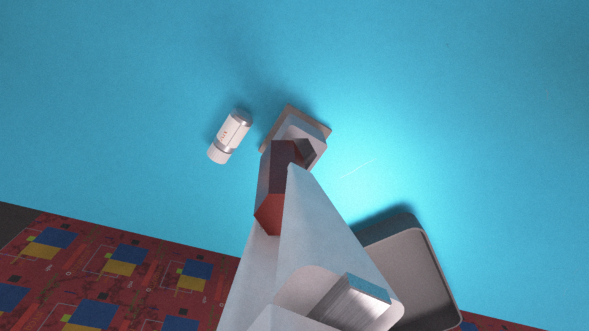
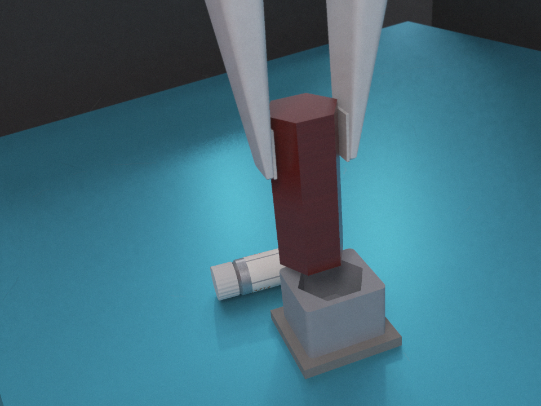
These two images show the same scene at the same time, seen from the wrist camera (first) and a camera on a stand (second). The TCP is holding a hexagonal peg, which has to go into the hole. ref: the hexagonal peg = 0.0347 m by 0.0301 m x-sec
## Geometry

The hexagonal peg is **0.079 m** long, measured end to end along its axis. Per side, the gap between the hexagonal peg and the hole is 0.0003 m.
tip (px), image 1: (282, 157)
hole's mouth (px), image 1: (296, 155)
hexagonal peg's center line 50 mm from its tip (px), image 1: (282, 189)
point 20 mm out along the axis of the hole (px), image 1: (297, 165)
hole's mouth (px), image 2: (330, 278)
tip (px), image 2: (312, 254)
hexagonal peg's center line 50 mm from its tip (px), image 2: (305, 166)
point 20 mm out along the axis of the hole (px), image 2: (328, 244)
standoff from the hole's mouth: 9 mm
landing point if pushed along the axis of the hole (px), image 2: (313, 268)
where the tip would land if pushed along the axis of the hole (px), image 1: (281, 152)
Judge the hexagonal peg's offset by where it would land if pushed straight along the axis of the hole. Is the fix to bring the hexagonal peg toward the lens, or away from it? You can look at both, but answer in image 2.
Toward the lens, 9 mm.
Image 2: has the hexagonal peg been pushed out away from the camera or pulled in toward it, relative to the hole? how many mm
pushed out away from the camera, 9 mm
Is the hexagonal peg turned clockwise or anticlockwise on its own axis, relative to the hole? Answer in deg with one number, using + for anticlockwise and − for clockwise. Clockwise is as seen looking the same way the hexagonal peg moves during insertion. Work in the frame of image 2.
0.3
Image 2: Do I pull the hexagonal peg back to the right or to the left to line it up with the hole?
right
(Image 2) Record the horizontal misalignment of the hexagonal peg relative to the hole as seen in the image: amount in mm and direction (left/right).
8 mm left
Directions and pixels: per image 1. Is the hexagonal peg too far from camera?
No
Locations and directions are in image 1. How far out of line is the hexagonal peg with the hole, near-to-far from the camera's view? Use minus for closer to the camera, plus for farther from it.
-3 mm
